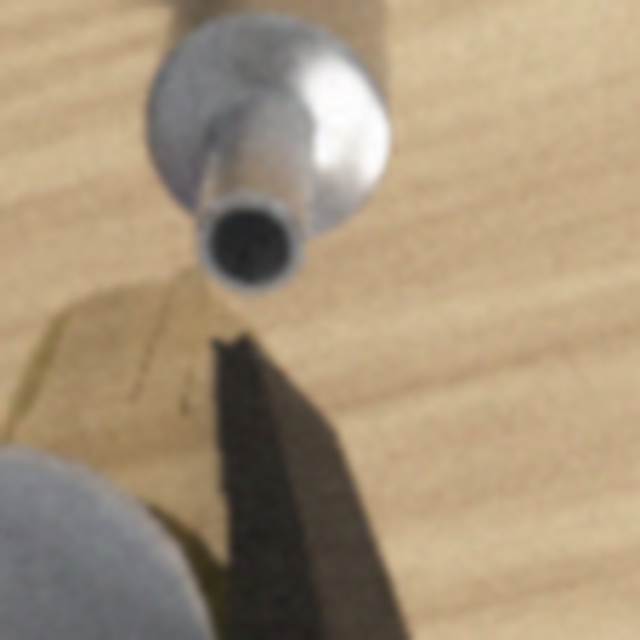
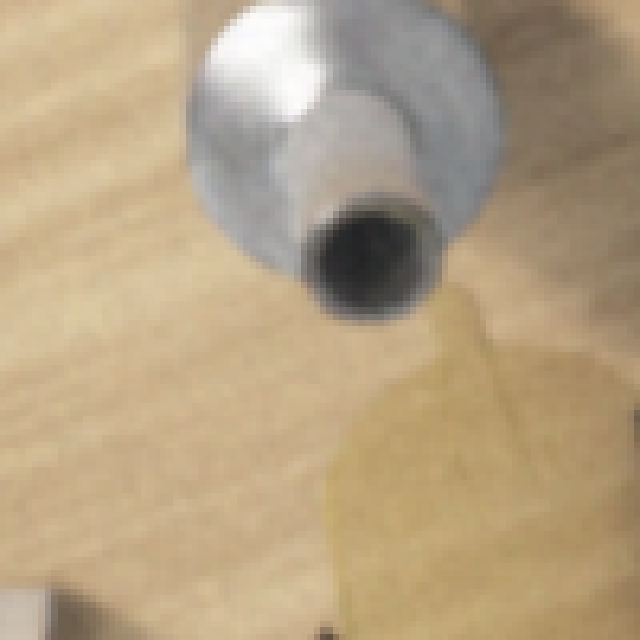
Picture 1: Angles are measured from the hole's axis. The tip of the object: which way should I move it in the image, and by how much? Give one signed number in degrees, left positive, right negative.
2°
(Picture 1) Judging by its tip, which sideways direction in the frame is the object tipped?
Right
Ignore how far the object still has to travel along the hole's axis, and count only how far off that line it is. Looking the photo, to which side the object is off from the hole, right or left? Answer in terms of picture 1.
Left
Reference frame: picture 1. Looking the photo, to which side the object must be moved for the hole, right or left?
Right
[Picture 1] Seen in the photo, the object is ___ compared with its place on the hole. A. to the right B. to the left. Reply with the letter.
B
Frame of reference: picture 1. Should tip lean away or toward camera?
toward
